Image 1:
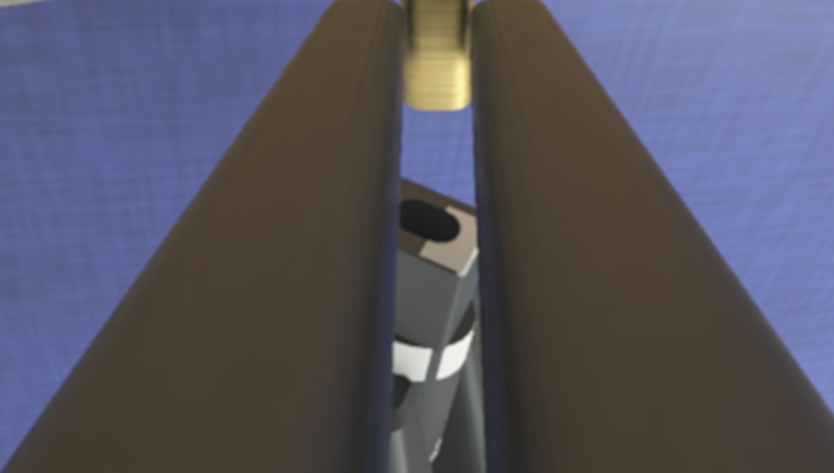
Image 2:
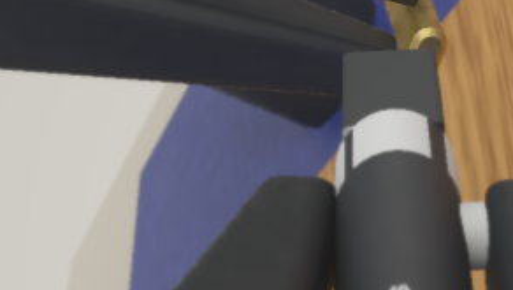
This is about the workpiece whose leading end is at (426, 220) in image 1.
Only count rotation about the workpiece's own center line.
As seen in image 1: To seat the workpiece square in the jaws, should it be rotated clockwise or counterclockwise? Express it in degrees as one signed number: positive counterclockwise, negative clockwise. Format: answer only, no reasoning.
2

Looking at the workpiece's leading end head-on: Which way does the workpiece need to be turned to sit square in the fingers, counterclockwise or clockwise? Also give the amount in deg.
counterclockwise, 2°
